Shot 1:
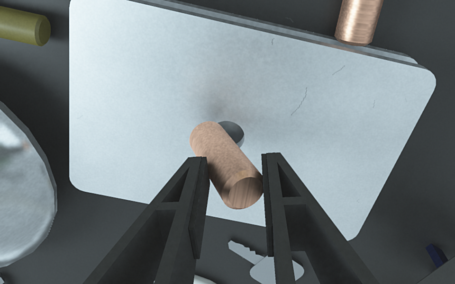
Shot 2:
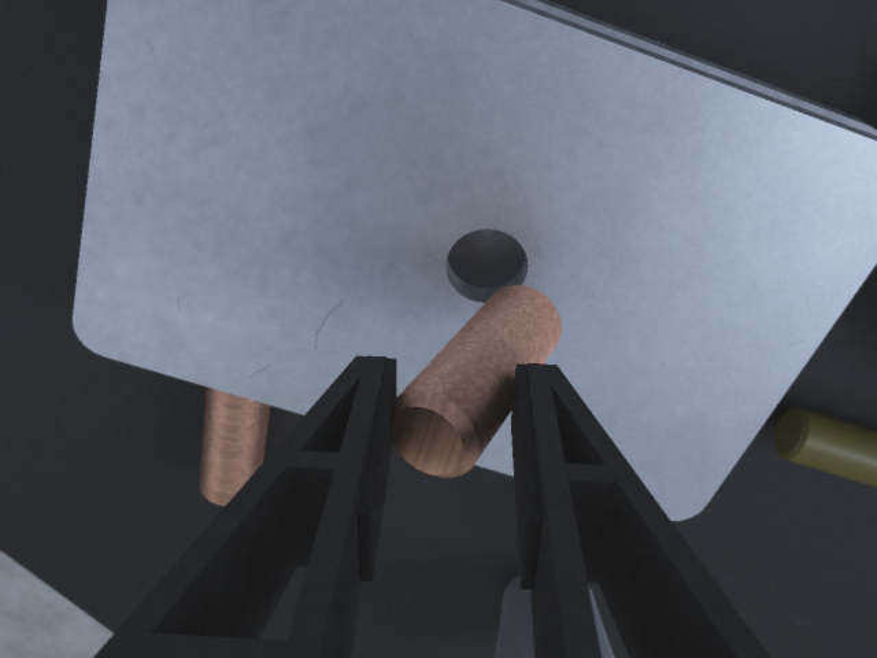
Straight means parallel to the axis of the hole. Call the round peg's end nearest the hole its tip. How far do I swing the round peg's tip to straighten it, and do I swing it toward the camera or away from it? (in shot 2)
4°, toward the camera

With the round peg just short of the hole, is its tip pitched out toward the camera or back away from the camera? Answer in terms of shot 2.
Back away from the camera

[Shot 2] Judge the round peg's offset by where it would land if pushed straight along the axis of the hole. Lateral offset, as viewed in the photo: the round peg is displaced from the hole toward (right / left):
Right

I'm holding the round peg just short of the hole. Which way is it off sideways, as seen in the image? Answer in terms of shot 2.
Right.

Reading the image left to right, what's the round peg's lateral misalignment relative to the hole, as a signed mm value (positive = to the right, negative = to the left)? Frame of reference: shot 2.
+6.1 mm

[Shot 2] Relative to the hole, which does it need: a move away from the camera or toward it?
toward

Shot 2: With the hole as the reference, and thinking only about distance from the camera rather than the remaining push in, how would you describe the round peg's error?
Further from the camera than the target

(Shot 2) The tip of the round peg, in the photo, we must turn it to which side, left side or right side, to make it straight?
left
